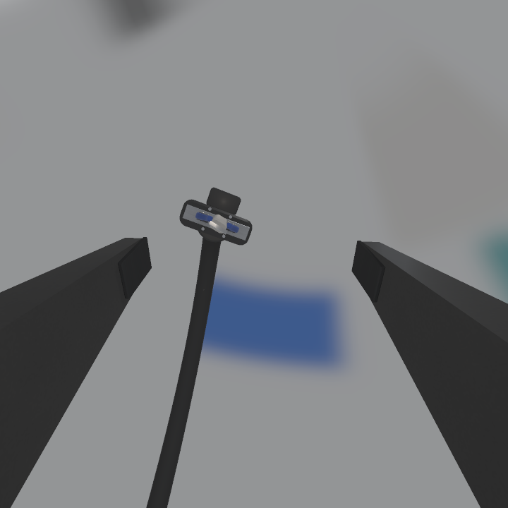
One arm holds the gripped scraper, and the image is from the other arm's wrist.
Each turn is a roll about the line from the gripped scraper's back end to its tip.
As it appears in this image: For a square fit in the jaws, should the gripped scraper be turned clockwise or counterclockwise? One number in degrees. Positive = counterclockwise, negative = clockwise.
+11

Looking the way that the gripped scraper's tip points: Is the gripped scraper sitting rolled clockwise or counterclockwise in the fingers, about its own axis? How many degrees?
counterclockwise, 11°

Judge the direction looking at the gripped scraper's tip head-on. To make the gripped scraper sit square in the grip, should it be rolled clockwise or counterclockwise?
counterclockwise

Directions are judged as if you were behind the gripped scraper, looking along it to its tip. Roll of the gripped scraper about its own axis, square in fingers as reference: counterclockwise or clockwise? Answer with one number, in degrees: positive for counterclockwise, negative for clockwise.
+11
